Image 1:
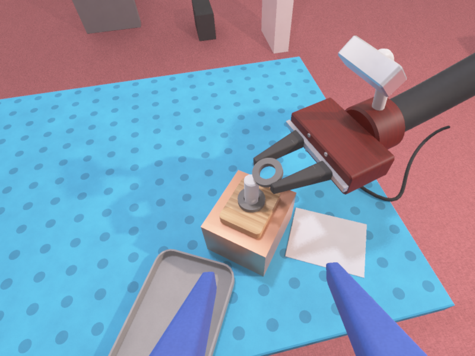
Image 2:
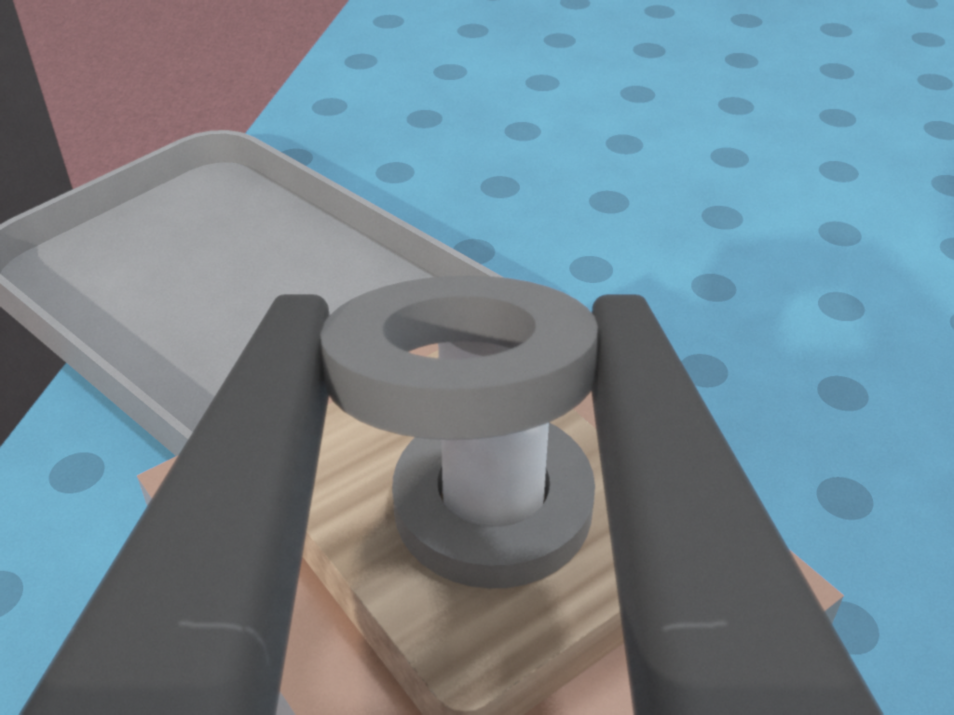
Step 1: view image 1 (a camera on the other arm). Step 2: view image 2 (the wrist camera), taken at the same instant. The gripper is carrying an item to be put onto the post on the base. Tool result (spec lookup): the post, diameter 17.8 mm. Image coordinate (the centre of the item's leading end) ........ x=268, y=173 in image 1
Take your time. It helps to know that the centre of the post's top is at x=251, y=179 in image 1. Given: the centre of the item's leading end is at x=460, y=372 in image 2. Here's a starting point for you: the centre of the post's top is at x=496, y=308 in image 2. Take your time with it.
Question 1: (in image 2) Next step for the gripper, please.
Tilt the item's tail end 17.3° closer to the camera, pivoting on its leading end. Move the item 5.0 mm right and 19.3 mm farther from the camera. Then push it straight on.
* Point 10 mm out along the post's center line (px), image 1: x=251, y=174
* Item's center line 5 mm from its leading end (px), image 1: x=267, y=171
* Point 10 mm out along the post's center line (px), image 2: x=497, y=255
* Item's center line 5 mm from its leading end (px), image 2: x=459, y=338
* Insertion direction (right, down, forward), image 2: [0.00, 0.73, 0.68]
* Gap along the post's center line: 5.3 mm
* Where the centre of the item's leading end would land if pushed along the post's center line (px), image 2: x=461, y=401
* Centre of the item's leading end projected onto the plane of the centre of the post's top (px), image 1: x=268, y=176
